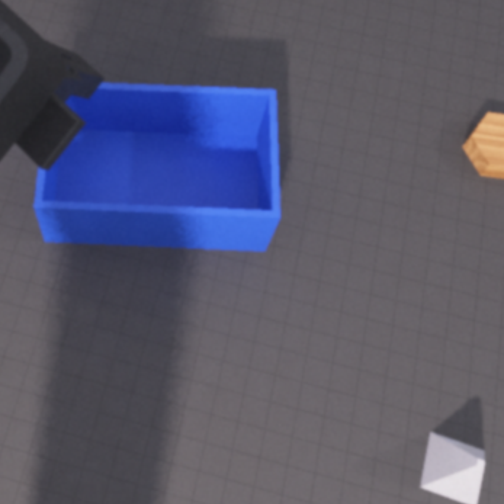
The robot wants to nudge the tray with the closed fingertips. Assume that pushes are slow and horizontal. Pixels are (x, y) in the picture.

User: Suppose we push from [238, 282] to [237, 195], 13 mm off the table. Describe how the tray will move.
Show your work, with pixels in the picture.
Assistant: In the picture, it goes mostly up.
The center of mass is at [157, 171]. Projected to the push's height, it's at [157, 177].
The push's line passes right of the center of mass.
Pushing up, right of the center of mass, turns it counterclockwise.
Answer: It slides, and turns counterclockwise by about 25° (seen from above).
